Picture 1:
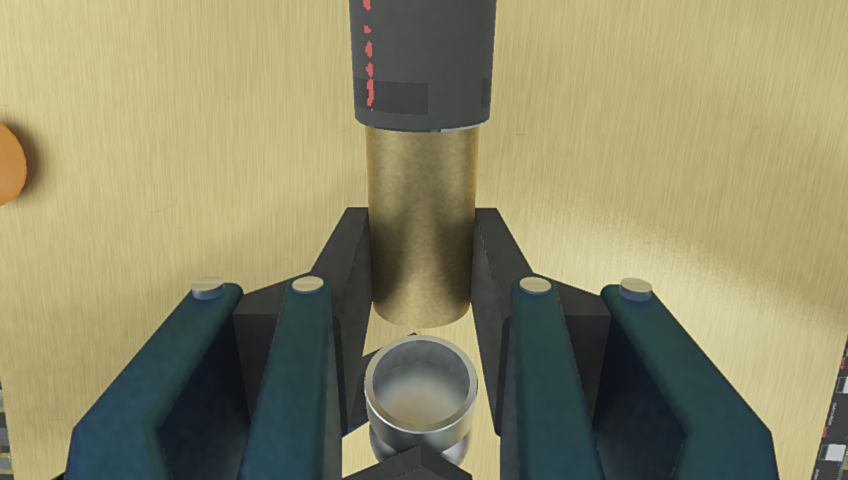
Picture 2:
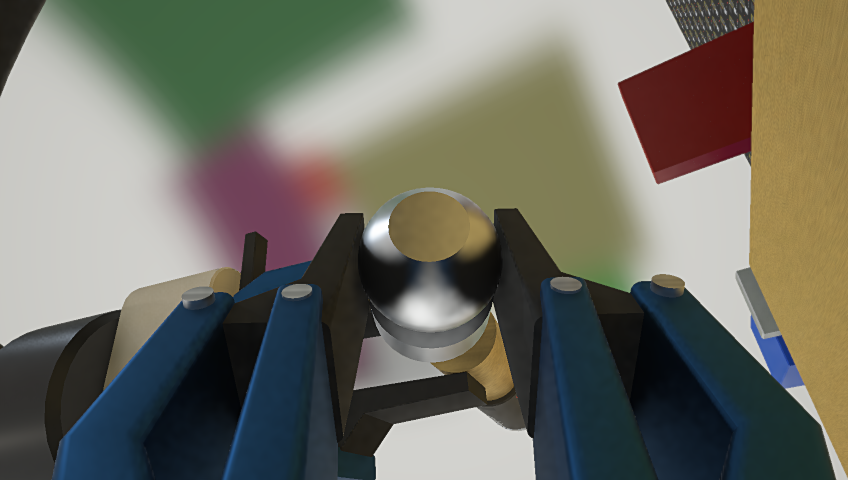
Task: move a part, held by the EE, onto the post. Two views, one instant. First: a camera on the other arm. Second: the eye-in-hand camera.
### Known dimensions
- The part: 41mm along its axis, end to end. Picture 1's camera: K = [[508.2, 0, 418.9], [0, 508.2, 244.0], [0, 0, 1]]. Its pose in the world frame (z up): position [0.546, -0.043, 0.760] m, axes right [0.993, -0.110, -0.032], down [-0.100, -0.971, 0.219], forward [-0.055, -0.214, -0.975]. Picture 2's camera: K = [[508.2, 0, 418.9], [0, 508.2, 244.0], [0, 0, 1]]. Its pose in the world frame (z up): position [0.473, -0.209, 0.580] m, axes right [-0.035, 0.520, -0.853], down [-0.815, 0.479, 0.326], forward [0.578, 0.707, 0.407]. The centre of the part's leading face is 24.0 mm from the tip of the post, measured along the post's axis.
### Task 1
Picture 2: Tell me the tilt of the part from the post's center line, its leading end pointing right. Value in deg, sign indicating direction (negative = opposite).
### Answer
-17
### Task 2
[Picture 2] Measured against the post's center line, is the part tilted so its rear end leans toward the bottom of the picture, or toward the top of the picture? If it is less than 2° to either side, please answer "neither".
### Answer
neither
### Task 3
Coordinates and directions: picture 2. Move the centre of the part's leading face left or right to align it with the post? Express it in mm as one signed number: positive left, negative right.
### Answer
0
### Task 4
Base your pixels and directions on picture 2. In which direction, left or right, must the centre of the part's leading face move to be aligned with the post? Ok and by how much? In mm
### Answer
0 mm
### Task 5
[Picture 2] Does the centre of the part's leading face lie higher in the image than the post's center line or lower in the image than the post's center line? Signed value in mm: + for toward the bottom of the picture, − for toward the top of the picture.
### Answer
0
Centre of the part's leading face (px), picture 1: [421, 379]
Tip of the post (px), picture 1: [421, 300]
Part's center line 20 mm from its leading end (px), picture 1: [420, 418]
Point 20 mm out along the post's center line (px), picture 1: [421, 366]
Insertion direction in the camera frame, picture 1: [0.00, -0.91, -0.42]
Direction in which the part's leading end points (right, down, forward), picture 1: [0.00, -0.75, -0.67]
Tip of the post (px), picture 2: [456, 332]
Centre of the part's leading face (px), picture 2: [431, 305]
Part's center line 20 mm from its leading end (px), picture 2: [430, 272]
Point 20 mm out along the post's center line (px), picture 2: [437, 310]
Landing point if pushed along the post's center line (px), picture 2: [455, 332]
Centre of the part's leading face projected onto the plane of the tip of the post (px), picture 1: [421, 301]
